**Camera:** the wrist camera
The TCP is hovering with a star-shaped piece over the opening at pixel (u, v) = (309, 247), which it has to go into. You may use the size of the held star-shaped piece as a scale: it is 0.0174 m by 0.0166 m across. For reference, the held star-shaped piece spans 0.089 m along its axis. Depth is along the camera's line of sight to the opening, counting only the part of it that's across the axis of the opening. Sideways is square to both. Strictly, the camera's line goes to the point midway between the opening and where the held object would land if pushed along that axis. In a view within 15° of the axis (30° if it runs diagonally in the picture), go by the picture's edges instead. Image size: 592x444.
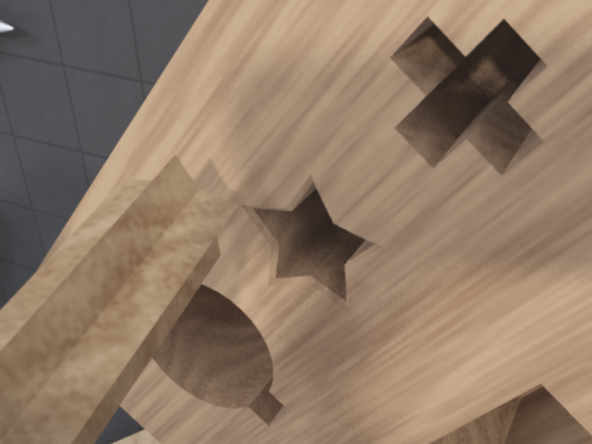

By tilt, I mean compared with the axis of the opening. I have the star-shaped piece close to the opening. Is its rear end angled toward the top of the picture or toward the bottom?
Bottom
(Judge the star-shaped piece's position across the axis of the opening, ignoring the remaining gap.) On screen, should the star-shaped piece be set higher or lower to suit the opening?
lower
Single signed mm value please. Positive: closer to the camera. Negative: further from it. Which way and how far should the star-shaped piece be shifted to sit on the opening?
1.0
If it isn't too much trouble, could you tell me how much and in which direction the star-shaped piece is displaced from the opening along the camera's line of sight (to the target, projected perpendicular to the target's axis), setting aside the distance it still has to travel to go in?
1.0 mm away from the camera
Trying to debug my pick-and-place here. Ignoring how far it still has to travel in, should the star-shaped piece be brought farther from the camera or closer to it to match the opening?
Closer
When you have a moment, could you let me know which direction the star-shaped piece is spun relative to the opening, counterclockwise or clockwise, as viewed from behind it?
Clockwise
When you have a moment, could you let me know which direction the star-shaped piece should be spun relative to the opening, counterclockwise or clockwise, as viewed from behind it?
Counterclockwise
